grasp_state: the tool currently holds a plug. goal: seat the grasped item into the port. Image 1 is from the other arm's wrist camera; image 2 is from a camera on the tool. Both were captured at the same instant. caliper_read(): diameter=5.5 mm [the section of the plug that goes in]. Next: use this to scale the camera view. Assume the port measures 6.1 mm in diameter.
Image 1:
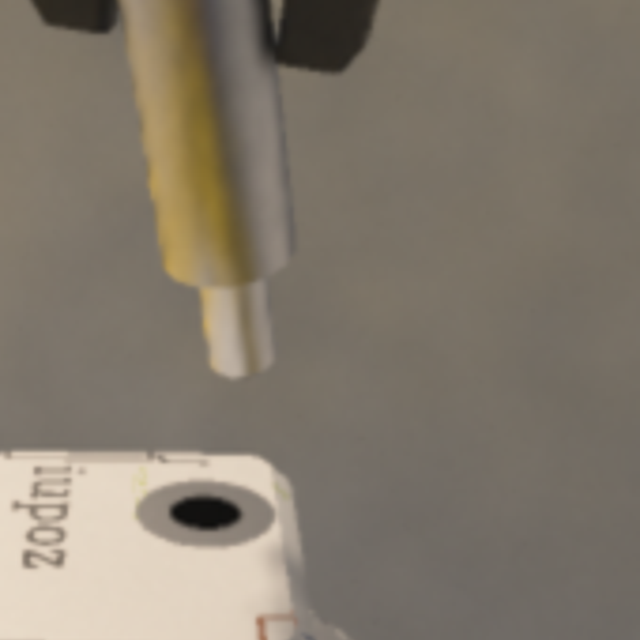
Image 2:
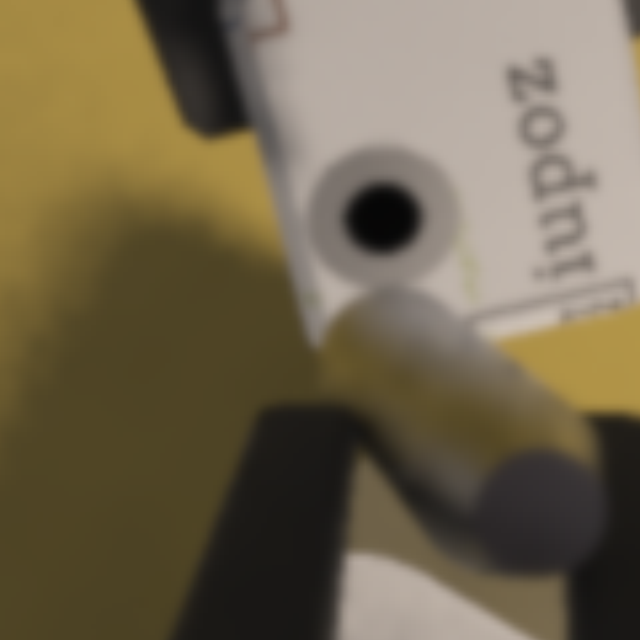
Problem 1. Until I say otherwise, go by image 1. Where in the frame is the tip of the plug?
[244, 364]
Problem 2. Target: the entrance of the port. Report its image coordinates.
[205, 513]
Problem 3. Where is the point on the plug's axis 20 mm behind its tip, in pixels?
[214, 145]
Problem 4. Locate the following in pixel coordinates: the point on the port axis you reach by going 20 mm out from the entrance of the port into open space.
[215, 285]
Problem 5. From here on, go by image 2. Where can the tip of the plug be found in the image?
[366, 334]
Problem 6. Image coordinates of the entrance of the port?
[383, 218]
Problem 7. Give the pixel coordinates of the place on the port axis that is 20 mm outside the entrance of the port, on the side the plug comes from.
[401, 328]
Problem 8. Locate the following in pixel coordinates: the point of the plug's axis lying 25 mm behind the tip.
[434, 405]
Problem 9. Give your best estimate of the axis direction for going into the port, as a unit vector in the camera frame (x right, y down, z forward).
[-0.06, -0.41, 0.91]
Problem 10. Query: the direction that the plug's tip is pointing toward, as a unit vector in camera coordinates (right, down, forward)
[-0.17, -0.17, 0.97]
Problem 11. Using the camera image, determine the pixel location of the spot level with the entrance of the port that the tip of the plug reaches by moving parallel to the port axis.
[357, 269]
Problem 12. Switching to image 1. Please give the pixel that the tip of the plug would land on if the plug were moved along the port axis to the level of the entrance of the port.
[237, 493]
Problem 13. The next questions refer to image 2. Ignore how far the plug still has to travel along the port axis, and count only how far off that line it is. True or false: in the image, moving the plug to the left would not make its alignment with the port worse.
False
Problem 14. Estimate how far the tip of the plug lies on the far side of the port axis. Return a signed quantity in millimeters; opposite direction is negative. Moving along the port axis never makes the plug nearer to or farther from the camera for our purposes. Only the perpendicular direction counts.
3.8
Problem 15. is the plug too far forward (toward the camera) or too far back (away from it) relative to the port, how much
too far back, 3.8 mm
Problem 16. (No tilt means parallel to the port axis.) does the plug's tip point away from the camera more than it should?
yes
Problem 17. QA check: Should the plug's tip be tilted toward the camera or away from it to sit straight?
The tip should be tilted 13° toward the camera.
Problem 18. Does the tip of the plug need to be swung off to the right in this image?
Yes.
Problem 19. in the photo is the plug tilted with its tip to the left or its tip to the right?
left
